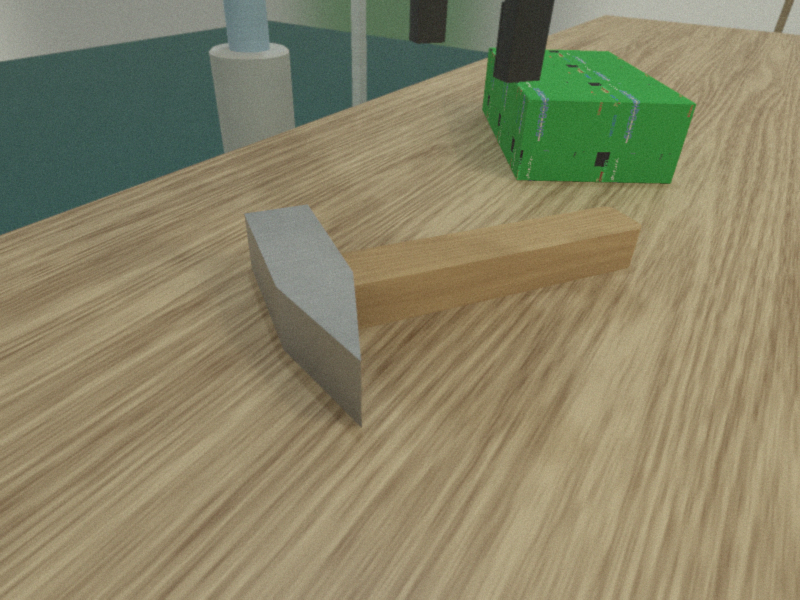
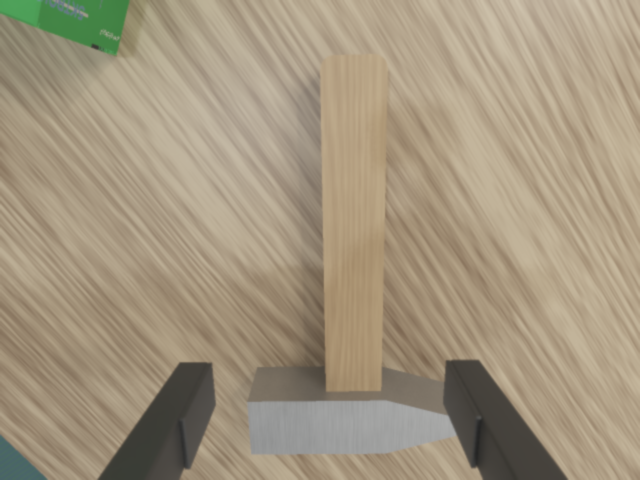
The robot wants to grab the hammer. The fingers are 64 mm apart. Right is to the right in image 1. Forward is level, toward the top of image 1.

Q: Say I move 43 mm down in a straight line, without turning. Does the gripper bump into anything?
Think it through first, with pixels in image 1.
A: Path of the gripper's tip: [466, 57] to [456, 162]
Height above the table: 103 mm to 59 mm
Nothing is in the way.
Answer: No.
